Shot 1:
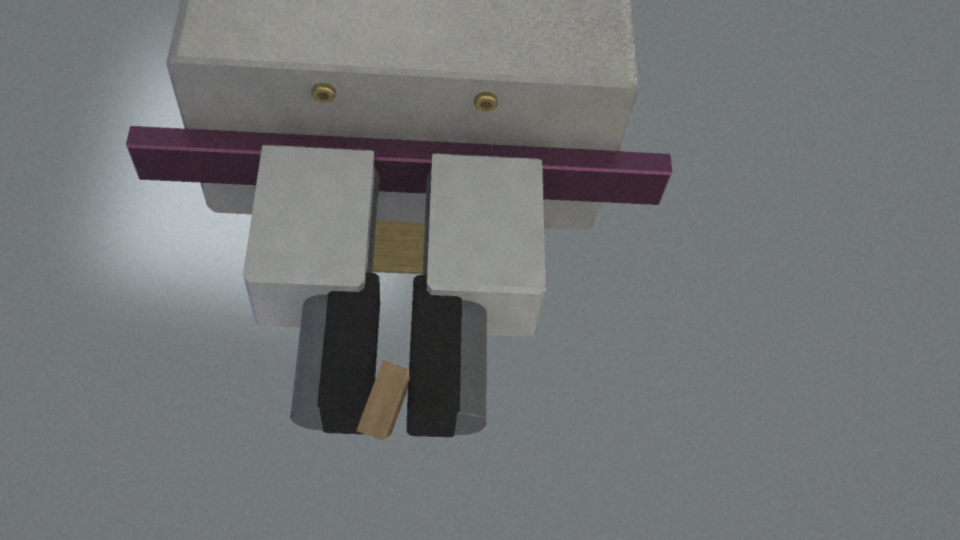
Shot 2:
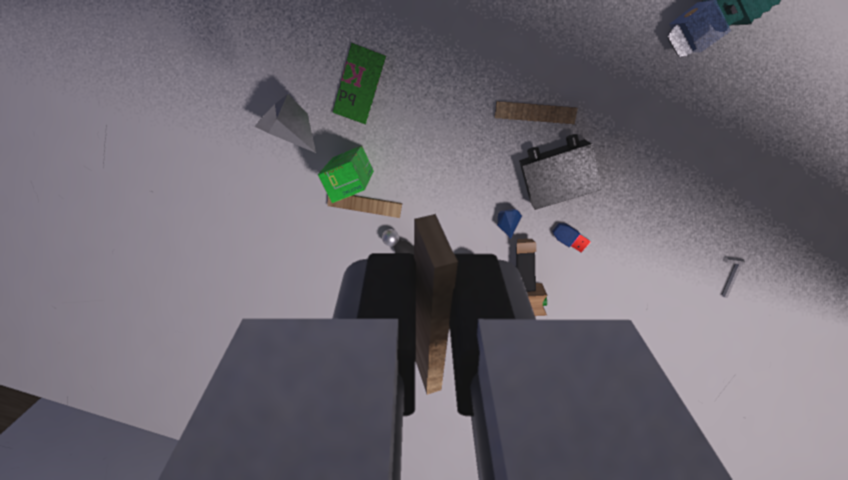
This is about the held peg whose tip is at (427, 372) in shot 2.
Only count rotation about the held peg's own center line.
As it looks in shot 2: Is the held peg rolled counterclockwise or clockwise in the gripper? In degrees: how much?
18° counterclockwise

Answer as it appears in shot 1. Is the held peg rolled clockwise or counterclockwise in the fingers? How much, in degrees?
18° clockwise

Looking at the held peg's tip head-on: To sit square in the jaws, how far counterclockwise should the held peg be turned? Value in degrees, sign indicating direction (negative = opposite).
18

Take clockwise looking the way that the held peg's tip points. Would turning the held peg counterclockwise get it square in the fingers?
No
